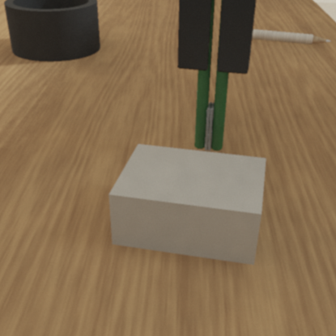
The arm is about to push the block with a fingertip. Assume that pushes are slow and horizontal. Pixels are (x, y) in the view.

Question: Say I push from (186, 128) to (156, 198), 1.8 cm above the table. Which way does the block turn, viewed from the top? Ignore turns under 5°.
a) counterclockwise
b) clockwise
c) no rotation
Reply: a
